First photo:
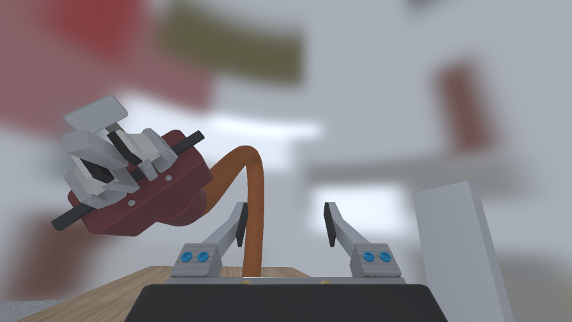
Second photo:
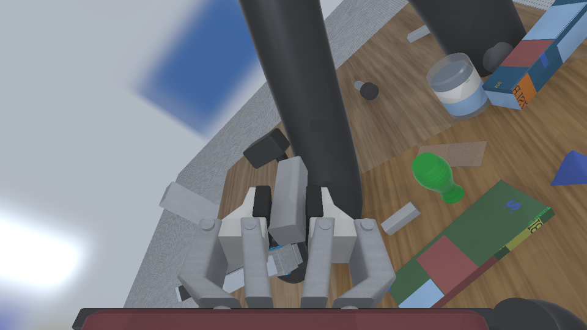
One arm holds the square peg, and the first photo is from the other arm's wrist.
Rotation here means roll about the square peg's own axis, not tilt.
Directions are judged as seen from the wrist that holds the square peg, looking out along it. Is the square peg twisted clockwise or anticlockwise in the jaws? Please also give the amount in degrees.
Anticlockwise, 22°

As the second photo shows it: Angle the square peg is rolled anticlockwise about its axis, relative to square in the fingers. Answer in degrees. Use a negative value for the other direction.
+22

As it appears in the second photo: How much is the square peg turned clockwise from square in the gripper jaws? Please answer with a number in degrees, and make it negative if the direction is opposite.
-22

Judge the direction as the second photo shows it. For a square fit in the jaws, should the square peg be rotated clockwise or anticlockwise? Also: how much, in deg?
Clockwise, 22°
